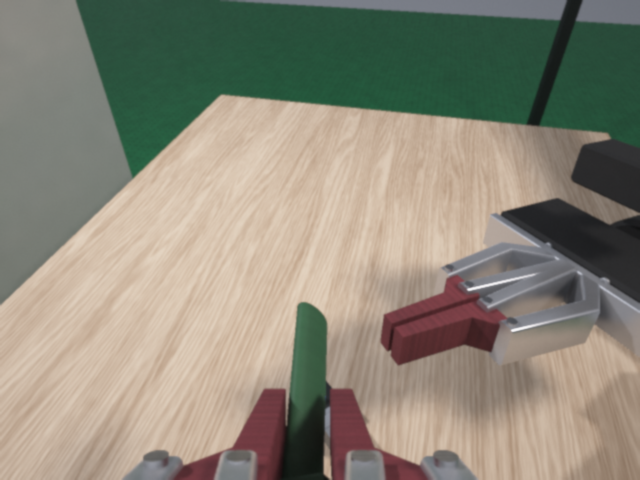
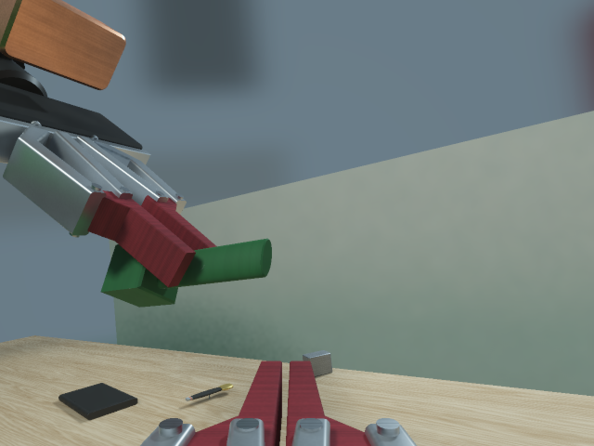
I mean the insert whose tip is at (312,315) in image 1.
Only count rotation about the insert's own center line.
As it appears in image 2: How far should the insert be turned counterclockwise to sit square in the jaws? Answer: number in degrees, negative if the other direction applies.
26.6
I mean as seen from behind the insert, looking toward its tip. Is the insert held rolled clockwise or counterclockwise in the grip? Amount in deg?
counterclockwise, 26.6 degrees
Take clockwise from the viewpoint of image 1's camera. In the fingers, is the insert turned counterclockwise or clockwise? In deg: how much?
counterclockwise, 26.6 degrees
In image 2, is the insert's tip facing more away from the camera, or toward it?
toward
